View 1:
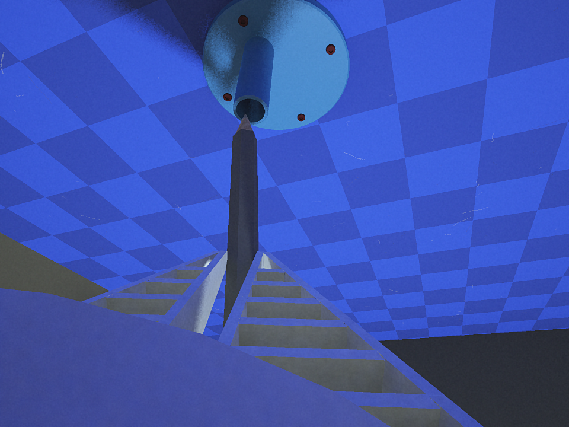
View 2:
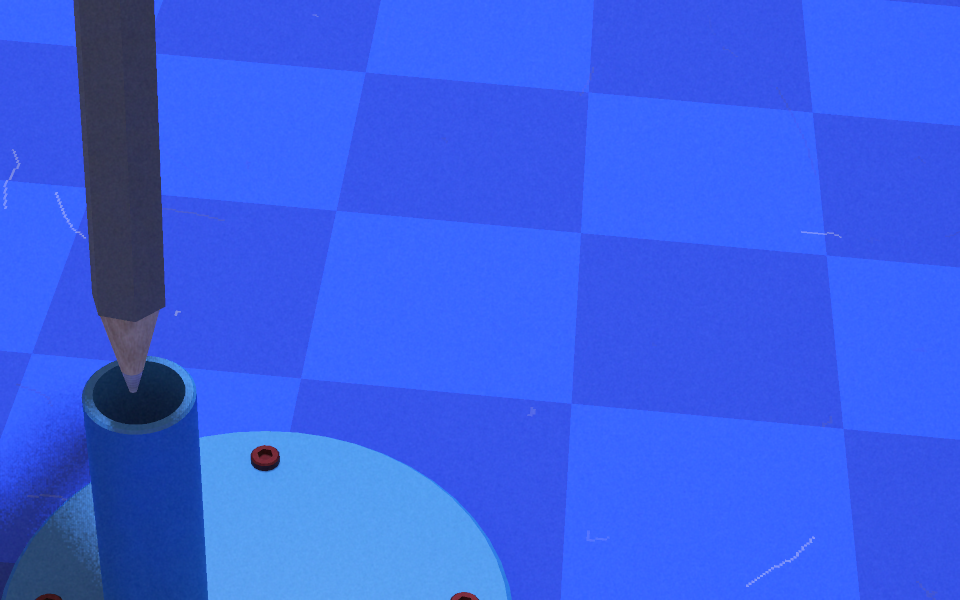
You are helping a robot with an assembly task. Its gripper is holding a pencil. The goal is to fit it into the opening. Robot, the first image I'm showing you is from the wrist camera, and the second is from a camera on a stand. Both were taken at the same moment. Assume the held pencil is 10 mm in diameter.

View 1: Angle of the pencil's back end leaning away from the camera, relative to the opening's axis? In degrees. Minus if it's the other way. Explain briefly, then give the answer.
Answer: If it were straight, the pencil would be seen about 39° from end-on
It's seen about 37° from end-on
Its back end leans 39 - 37 = 2° closer to the camera, so its leading end points farther from the camera
So: -2
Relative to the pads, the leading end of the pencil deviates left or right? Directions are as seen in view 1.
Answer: Left
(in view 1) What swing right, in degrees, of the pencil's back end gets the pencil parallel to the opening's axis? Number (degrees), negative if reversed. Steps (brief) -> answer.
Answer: Leading end at (245, 115)
50 mm back along its center line: (243, 205)
If it were straight, that would be at (231, 208)
The difference has a component of 12.2 px right
At about 2.92 px/mm, that's 12.2 / 2.92 = 4.2 mm
Its back end leans asin(4.2 / 50) = 5° that way, so its leading end points left
So: -5
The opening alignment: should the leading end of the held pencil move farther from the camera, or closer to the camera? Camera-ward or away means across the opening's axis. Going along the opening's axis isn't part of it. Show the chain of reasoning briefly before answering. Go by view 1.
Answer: View 1: leading end at (245, 115), opening at (250, 111)
View 2: leading end at (133, 390), opening at (139, 392)
Let g be the gap along the axis, d the offset away from view 1's camera, and s the offset to the right in view 1
s ≈ -1.9 mm
In view 1 it looks 2.2 mm out along the axis: 0.62 g + 0.78 d + 0.01 s = 2.2
In view 2 it looks 0.3 mm out along the axis: 0.72 g - 0.51 d + 0.47 s = 0.3
Solving: g = 2.3 mm, d = 1.0 mm
So: Closer
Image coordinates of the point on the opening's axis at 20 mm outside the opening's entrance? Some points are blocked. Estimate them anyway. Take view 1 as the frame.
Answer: (246, 142)
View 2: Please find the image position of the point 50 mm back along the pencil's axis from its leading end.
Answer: (116, 62)
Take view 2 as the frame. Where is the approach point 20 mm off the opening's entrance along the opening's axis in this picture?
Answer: (129, 281)
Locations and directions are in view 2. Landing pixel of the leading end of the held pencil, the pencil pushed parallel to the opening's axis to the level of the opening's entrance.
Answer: (134, 402)
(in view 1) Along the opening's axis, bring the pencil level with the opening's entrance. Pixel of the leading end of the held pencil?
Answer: (245, 111)
